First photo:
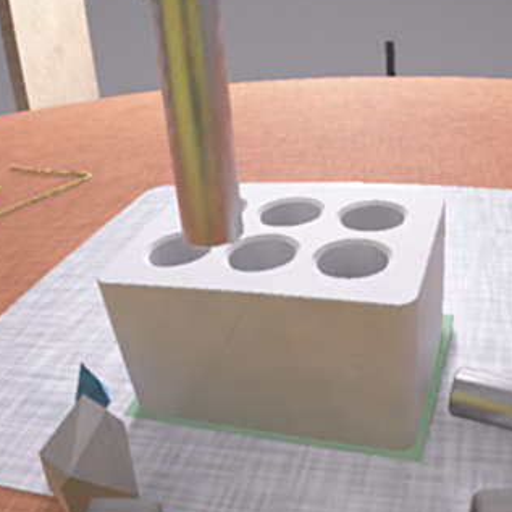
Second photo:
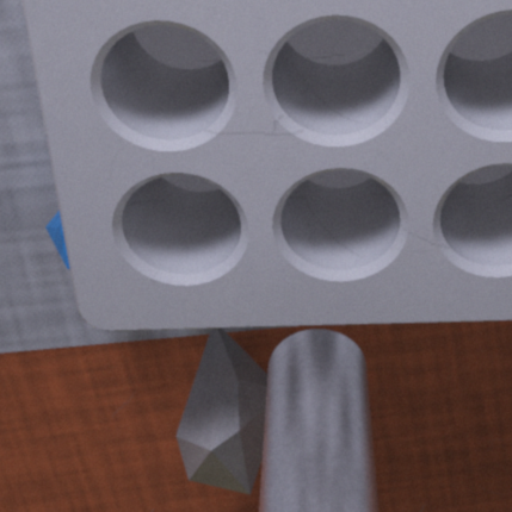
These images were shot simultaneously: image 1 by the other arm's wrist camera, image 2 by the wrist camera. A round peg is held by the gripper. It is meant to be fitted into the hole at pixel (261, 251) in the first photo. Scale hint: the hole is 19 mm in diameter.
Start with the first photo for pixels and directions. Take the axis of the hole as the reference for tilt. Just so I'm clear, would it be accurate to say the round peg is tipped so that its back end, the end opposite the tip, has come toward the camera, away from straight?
No
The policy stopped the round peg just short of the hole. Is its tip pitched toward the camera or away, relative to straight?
Its tip is pitched toward the camera.
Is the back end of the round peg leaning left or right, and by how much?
Right, 3°
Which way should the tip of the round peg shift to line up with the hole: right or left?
Right
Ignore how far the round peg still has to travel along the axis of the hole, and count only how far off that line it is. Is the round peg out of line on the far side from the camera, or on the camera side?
On the camera side, 13 mm.
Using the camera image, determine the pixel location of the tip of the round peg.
(213, 237)
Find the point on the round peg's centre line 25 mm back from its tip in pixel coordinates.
(201, 138)
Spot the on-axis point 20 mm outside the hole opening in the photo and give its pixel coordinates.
(250, 184)
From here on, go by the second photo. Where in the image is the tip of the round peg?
(317, 367)
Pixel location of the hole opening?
(340, 226)
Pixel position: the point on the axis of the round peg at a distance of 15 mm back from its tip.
(318, 434)
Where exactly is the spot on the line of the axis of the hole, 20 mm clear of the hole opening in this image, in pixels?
(342, 308)
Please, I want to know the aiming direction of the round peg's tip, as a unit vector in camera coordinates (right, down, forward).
[-0.01, -0.36, 0.93]
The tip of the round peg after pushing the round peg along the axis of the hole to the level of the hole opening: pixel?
(317, 311)
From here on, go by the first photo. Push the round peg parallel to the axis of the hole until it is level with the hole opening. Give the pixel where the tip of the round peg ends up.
(223, 283)
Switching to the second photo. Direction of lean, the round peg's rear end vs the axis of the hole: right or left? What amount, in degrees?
1° right
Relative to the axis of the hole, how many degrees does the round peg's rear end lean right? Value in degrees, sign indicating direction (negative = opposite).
+1
